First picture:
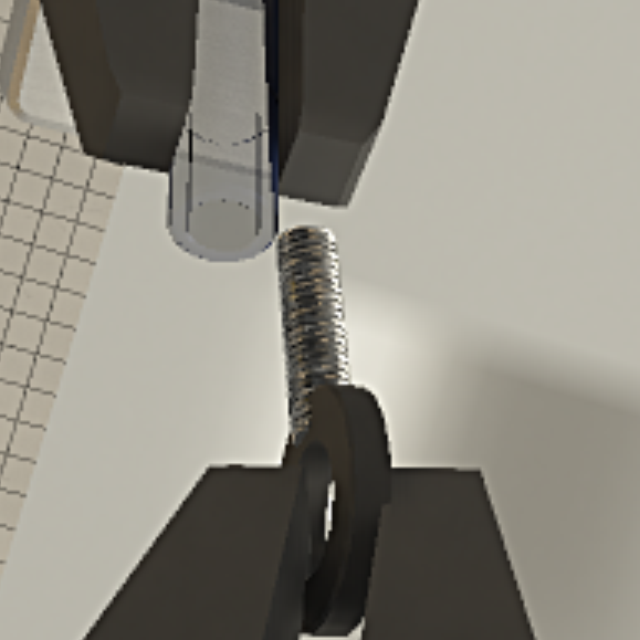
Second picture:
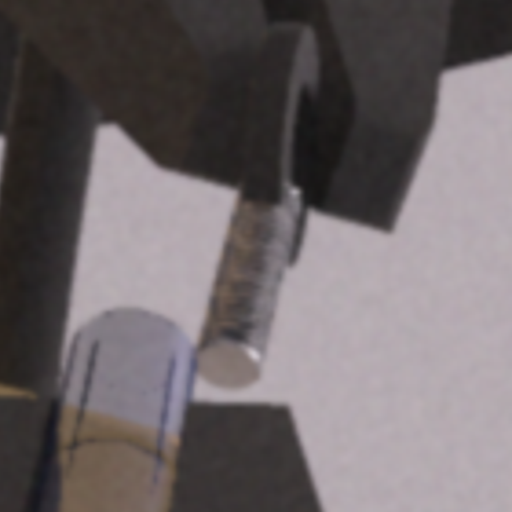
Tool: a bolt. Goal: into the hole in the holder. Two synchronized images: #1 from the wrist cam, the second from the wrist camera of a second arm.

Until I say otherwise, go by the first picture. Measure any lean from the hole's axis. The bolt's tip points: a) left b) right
a
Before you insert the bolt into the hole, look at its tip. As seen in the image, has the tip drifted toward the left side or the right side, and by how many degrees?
The left side, 3 degrees
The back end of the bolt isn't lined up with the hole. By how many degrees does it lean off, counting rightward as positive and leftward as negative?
+3°
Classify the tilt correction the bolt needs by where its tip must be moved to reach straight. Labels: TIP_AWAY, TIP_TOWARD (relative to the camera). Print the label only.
TIP_AWAY
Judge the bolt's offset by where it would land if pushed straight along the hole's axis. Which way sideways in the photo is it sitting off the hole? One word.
right
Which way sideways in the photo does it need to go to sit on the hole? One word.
left
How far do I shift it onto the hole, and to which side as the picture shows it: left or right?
7 mm to the left
